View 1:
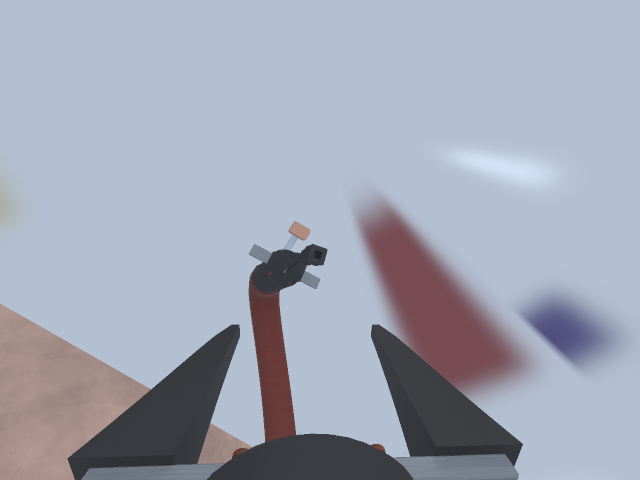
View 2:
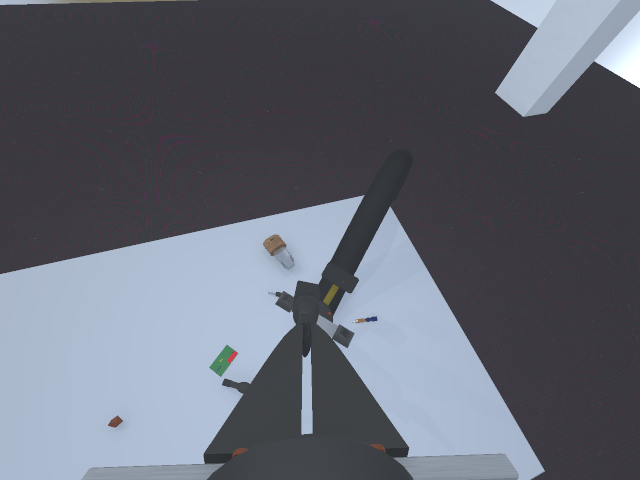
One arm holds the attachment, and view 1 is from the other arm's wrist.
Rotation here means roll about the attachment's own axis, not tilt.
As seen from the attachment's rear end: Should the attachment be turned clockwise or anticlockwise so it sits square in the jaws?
Anticlockwise

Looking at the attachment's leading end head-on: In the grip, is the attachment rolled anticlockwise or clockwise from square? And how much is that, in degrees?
Anticlockwise, 11°

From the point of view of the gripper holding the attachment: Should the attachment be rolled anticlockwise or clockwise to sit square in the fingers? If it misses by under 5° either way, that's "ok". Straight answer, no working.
Anticlockwise

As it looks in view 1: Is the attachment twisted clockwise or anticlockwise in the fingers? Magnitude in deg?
Anticlockwise, 11°
